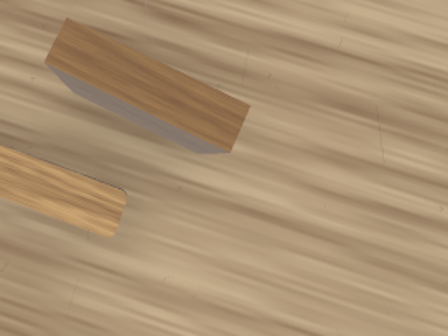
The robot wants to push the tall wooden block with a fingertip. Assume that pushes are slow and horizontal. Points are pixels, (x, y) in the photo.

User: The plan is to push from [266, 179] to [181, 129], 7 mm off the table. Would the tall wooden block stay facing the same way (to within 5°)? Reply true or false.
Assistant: true
